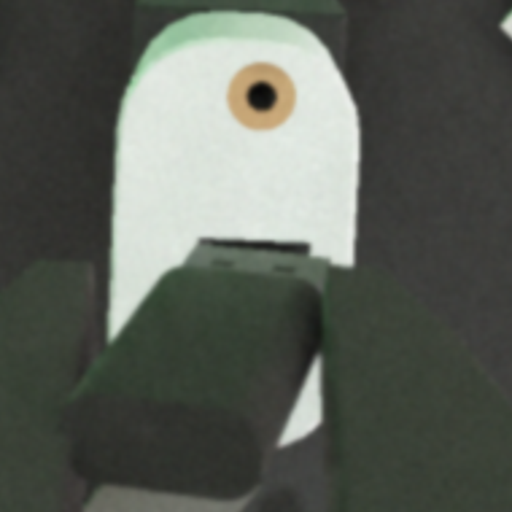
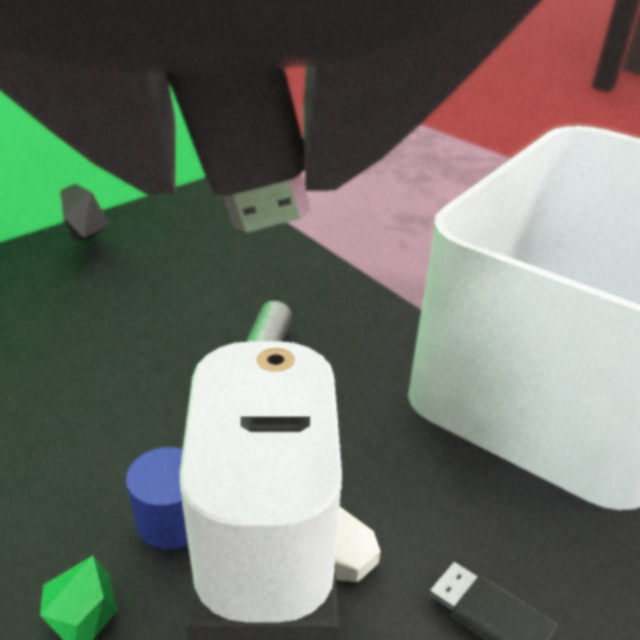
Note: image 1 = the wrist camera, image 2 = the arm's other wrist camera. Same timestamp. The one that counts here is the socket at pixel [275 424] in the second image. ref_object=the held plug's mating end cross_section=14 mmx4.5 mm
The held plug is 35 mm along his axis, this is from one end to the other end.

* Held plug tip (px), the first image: (263, 270)
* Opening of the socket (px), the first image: (253, 258)
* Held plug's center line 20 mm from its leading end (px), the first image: (210, 359)
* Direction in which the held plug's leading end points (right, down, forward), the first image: [0.25, -0.18, 0.95]
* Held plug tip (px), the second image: (272, 218)
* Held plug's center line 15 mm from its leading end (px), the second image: (248, 143)
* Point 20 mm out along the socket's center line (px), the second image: (274, 346)
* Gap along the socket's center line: 40.8 mm
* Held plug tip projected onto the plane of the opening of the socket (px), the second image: (274, 392)
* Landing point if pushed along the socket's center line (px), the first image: (255, 182)
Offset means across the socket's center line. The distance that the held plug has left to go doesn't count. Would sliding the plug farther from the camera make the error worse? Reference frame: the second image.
Yes
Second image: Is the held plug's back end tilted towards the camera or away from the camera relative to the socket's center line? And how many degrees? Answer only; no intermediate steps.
8° towards
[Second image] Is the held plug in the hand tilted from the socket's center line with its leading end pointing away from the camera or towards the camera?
Away
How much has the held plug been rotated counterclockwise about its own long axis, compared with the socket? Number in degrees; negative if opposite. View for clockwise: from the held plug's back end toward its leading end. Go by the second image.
2
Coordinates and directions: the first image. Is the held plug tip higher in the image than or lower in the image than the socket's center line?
Higher
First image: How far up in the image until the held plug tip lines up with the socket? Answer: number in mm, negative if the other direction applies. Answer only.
-9.9
